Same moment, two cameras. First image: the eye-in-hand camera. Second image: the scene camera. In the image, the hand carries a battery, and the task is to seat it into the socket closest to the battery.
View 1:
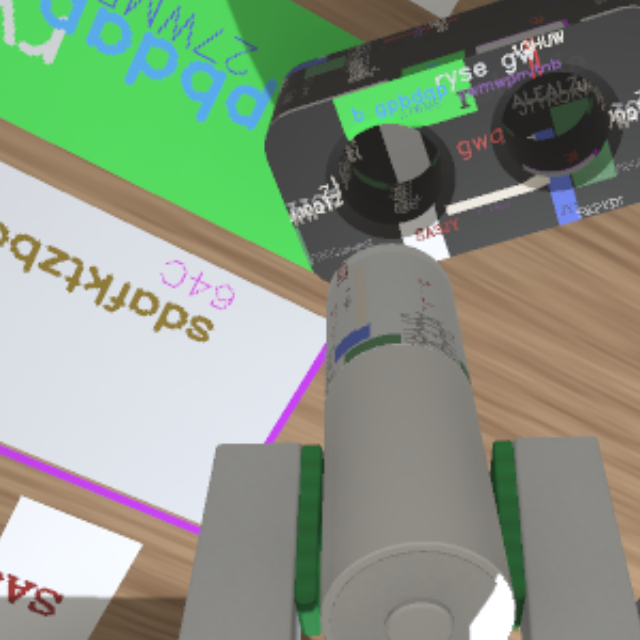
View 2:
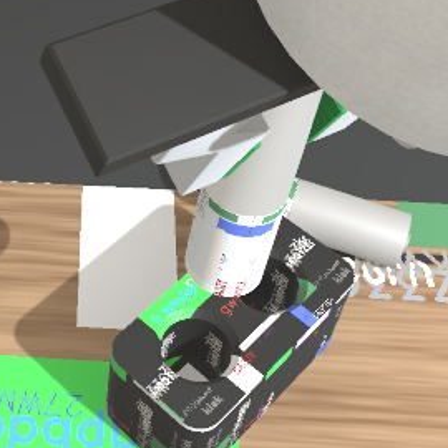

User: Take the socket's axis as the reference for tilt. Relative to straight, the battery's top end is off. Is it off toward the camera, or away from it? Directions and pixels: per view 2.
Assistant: away
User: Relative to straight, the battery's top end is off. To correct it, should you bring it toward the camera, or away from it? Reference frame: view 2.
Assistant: toward
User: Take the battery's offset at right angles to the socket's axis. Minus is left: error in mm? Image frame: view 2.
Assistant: 2 mm
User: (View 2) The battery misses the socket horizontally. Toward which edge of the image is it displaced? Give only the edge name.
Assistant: right
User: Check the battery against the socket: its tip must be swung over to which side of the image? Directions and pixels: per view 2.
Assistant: Right
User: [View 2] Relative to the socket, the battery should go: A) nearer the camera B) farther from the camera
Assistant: B
